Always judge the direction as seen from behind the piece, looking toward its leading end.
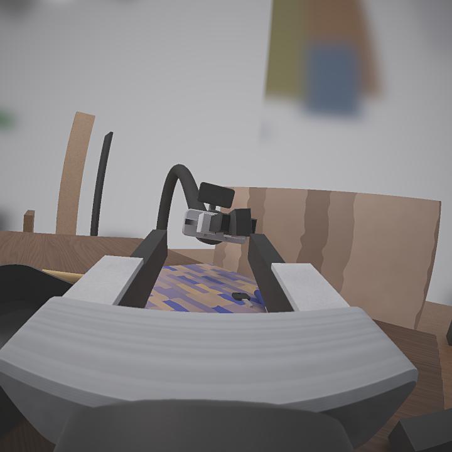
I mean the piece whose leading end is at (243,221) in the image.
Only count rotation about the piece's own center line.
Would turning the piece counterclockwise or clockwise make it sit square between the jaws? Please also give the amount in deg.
12° counterclockwise
